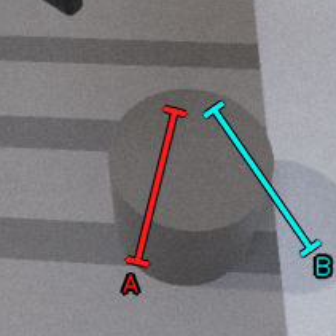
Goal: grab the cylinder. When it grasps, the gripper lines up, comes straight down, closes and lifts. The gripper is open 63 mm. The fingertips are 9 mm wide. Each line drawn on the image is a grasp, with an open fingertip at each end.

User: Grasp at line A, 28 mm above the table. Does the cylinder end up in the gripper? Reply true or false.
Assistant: true
